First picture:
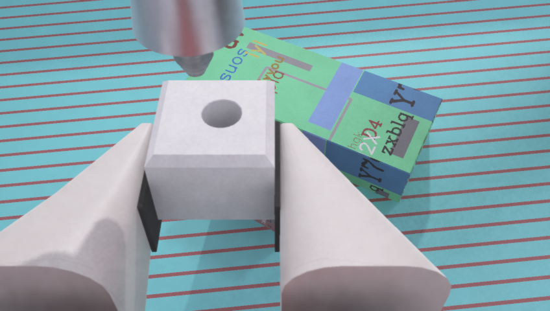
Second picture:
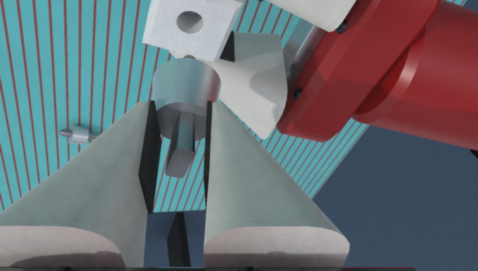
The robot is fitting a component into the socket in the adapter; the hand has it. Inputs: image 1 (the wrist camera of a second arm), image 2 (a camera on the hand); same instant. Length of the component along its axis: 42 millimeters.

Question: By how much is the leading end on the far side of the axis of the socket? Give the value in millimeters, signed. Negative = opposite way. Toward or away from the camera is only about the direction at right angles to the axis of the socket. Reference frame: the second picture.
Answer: 4.4
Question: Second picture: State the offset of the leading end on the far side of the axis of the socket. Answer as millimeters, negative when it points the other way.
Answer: 4.4
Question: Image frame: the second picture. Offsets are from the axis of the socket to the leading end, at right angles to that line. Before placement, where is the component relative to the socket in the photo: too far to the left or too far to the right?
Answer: It's too far to the right.
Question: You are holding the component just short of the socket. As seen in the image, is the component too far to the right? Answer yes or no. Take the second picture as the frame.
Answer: Yes
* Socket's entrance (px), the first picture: (221, 113)
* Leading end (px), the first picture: (195, 71)
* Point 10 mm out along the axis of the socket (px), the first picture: (218, 78)
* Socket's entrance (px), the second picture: (190, 22)
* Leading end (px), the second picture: (189, 59)
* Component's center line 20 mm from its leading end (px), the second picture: (185, 104)
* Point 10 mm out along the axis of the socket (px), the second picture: (188, 41)
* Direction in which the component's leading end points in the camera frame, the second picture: [-0.01, -0.76, 0.65]
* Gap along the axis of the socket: 13.2 mm
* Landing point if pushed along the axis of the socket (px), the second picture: (191, 33)
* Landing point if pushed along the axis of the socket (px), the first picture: (202, 118)
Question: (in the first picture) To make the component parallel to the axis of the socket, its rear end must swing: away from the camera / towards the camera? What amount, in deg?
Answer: 0°
